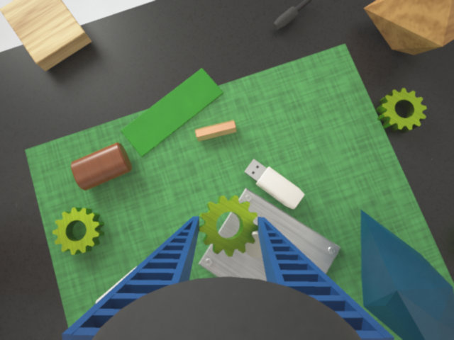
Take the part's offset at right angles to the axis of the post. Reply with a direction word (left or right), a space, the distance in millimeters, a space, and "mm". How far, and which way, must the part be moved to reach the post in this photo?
right 16.6 mm
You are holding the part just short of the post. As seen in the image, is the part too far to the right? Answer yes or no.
No
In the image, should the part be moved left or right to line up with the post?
Right
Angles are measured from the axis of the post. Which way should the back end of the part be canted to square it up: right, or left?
It should be canted left.
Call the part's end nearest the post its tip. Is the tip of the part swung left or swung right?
It's swung left.
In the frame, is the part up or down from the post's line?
It's up from the line in the frame.
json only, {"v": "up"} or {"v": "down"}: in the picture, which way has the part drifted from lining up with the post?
{"v": "up"}
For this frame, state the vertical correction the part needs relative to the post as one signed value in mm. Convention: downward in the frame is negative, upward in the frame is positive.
-12.2 mm
